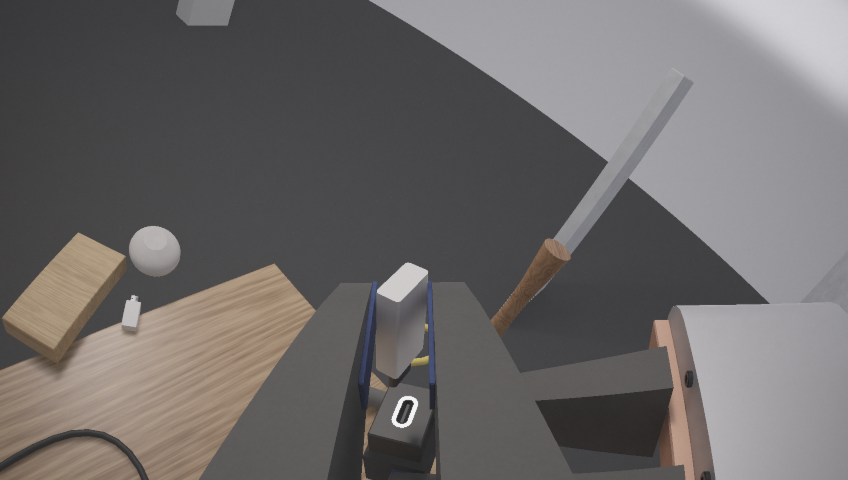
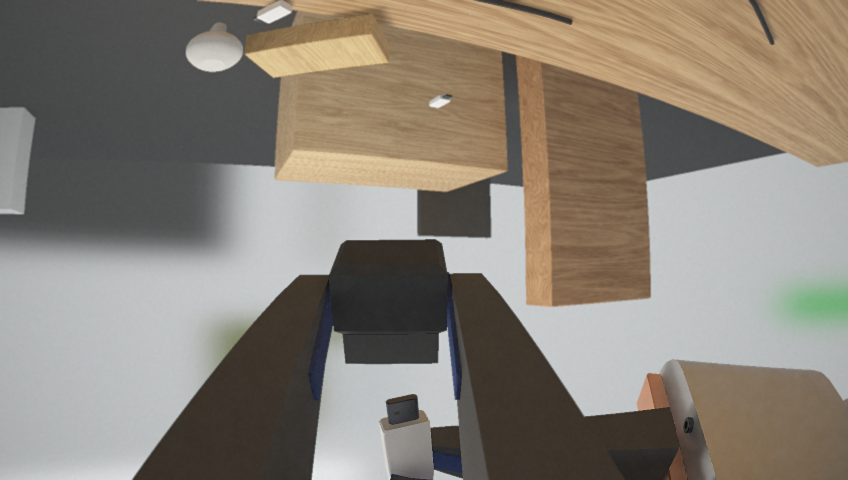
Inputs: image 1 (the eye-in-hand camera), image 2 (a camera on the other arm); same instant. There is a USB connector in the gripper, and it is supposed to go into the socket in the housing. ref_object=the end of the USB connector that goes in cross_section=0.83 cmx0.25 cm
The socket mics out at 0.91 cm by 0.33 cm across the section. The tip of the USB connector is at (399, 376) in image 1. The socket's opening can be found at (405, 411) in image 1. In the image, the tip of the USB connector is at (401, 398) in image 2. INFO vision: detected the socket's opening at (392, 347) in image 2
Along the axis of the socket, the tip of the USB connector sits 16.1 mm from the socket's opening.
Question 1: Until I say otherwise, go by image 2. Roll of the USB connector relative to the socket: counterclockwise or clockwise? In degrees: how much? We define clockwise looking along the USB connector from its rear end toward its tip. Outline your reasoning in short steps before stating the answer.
Across its tip, its midline runs from (385, 401) to (417, 395)
Matched to the socket, that would run from (385, 399) to (417, 397)
So it's rolled about 16° clockwise
Answer: Clockwise, 16°
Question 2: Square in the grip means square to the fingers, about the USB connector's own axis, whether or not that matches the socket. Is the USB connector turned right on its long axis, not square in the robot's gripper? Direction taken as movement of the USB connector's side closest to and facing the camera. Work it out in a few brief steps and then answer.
Across its tip, its midline runs from (385, 401) to (417, 395)
Square in the fingers, that would run from (386, 396) to (417, 400)
So it's rolled about 31° right
Answer: Yes
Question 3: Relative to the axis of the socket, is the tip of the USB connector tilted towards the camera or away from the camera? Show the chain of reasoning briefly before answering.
Tip at (401, 398)
20 mm back along its center line: (408, 456)
If it were straight, that would be at (403, 453)
The difference has a component of 3.3 px towards the camera
At about 2.53 px/mm, that's 3.3 / 2.53 = 1.3 mm
Its rear end leans asin(1.3 / 20) = 4° that way, so its tip points away from the camera
Answer: Away
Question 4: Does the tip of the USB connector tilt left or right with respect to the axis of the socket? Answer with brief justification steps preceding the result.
Tip at (401, 398)
20 mm back along its center line: (408, 456)
If it were straight, that would be at (403, 453)
The difference has a component of 4.5 px right
At about 3.66 px/mm, that's 4.5 / 3.66 = 1.2 mm
Its rear end leans asin(1.2 / 20) = 3° that way, so its tip points left
Answer: Left
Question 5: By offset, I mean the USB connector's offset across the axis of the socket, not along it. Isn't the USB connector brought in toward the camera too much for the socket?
No
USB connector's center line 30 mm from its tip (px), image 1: (402, 287)
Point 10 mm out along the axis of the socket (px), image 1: (404, 388)
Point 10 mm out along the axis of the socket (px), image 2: (394, 381)
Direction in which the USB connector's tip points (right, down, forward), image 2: [-0.07, -0.96, -0.28]
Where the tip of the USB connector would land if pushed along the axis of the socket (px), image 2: (399, 345)
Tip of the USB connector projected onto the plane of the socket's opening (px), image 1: (400, 415)
